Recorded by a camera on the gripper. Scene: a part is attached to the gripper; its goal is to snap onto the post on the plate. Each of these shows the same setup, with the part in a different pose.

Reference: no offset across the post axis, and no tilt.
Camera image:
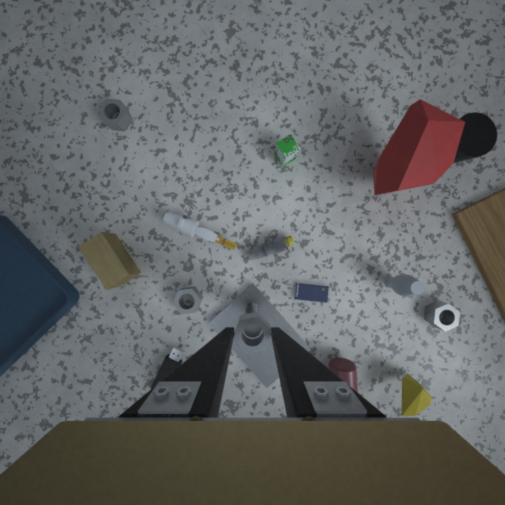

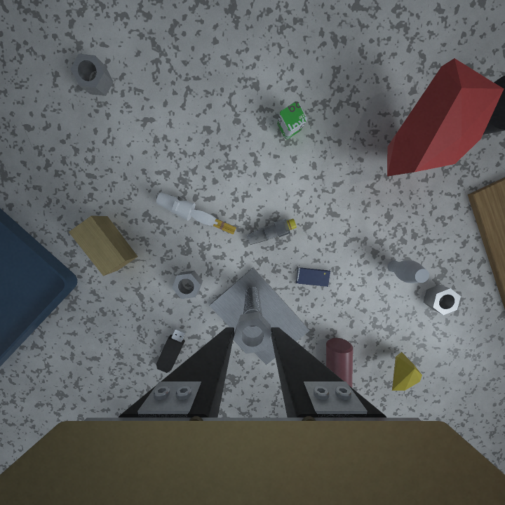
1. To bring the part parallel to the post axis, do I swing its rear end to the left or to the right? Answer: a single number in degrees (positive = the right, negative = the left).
0
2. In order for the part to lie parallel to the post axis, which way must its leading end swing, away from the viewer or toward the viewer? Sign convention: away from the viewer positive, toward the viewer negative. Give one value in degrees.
-3
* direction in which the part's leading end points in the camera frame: [0.00, -0.10, 1.00]
